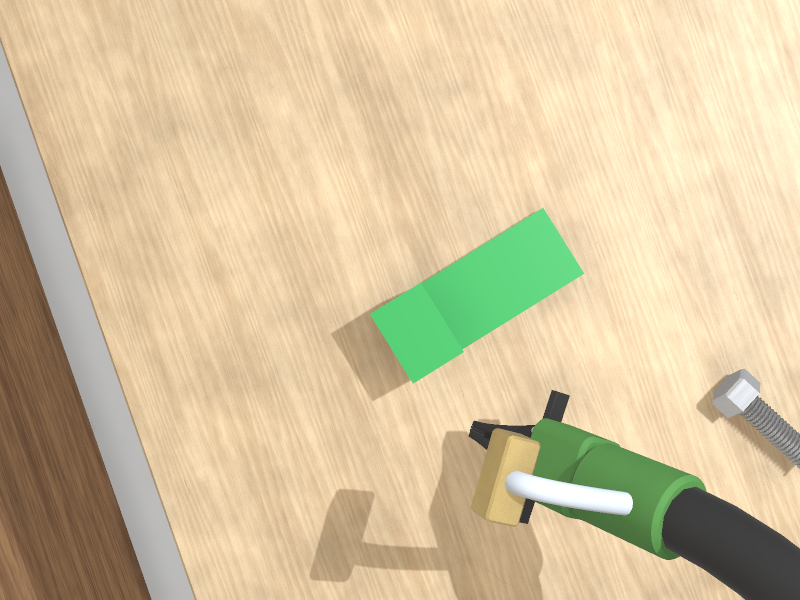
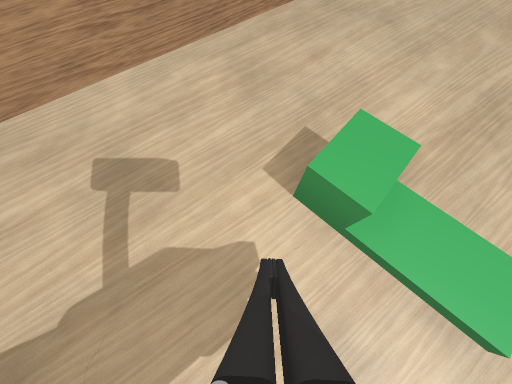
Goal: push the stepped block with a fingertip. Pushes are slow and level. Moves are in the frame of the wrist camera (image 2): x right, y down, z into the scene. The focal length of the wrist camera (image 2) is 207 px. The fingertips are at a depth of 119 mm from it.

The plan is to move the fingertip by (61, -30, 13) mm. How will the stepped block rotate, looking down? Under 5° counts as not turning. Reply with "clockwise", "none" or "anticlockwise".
none

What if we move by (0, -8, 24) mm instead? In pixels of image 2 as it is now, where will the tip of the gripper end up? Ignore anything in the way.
(268, 244)

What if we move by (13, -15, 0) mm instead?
(294, 241)
